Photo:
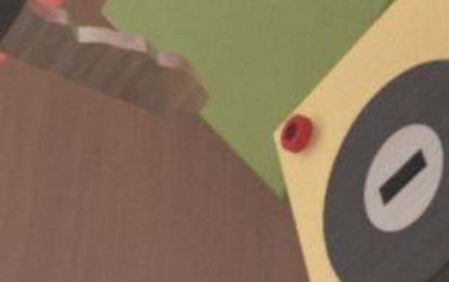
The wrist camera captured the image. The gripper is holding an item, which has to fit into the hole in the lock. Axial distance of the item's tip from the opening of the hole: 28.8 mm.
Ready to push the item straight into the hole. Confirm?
Yes. It's lined up and straight, so push it straight in.
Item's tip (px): (204, 97)
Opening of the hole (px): (402, 177)
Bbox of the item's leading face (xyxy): [197, 82, 211, 111]
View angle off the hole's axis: 54°
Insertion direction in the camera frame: [0.88, 0.33, 0.35]
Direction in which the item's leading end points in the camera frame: [0.88, 0.33, 0.35]
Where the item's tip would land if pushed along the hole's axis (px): (402, 177)
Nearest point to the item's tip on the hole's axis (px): (204, 96)
